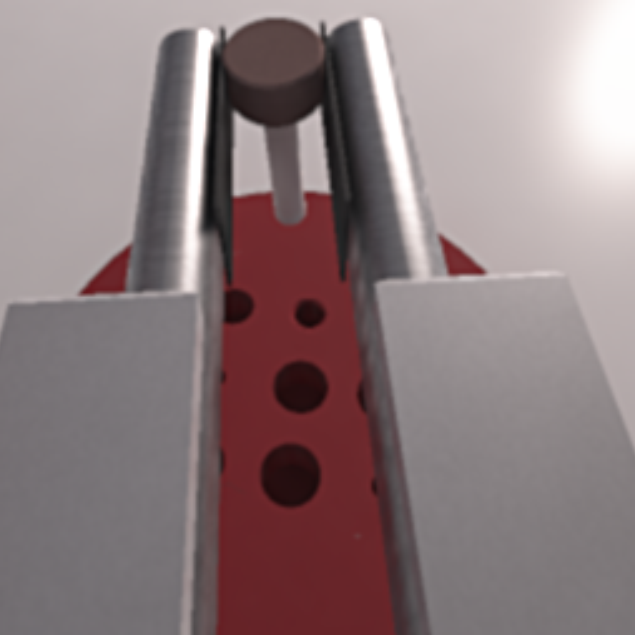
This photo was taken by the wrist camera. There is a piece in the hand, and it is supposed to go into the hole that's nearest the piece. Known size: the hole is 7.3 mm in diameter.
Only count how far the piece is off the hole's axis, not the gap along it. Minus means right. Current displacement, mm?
3.5 mm

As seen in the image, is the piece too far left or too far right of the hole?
Too far left

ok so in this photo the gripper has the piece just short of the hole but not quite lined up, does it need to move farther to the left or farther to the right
farther to the right

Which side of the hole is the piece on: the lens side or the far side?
the far side

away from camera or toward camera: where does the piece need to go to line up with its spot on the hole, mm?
toward camera, 2.0 mm

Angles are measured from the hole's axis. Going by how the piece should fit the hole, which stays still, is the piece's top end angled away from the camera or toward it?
The top end is angled 9 degrees toward the camera.

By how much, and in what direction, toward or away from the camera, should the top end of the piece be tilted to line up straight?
9° away from the camera

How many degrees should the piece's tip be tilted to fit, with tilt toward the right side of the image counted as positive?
-2°

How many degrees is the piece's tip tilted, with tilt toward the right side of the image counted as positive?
2°
